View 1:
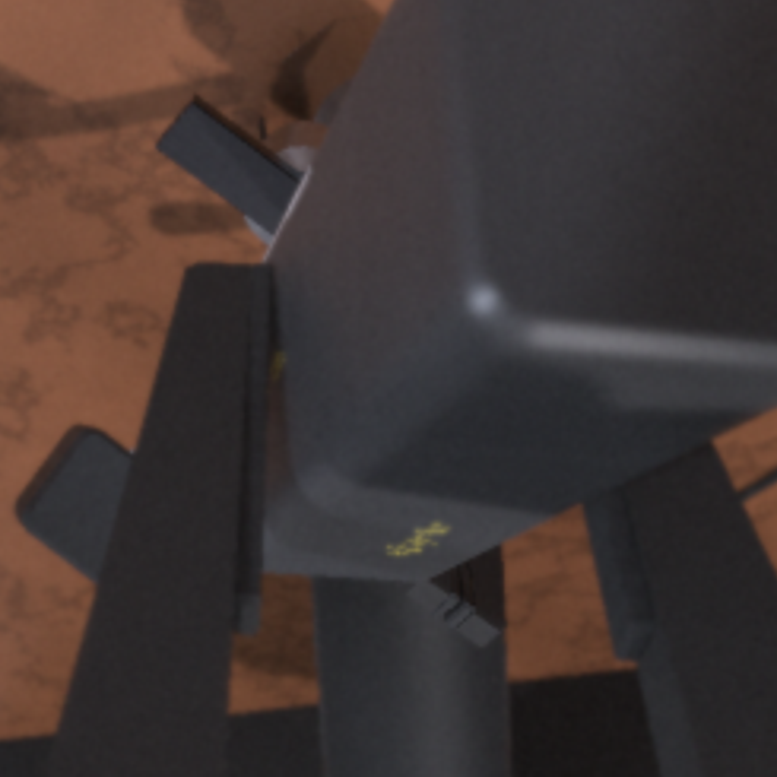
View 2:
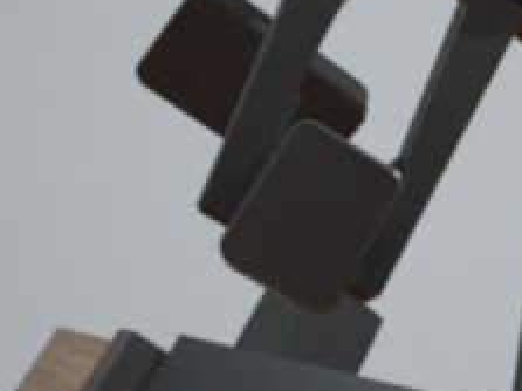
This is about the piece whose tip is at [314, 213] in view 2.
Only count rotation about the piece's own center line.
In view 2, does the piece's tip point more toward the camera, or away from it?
toward
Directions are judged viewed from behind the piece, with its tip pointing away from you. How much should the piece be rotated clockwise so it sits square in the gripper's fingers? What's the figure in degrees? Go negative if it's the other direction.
1.9
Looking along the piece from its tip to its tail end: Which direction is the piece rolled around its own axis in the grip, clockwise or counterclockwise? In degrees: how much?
clockwise, 1.9°
